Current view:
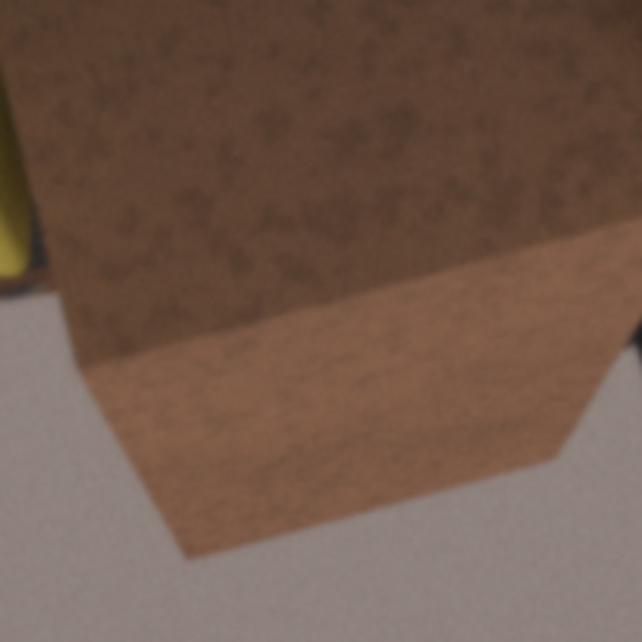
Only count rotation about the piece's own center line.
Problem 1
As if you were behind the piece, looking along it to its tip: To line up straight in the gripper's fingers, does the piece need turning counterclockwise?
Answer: No

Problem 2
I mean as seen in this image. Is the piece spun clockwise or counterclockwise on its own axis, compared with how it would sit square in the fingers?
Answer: Counterclockwise

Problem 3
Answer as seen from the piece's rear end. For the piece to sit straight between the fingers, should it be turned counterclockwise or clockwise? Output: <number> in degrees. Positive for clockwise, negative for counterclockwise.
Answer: +16

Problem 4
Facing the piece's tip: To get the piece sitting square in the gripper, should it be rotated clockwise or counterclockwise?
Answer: Counterclockwise

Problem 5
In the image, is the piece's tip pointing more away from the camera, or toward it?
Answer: Away
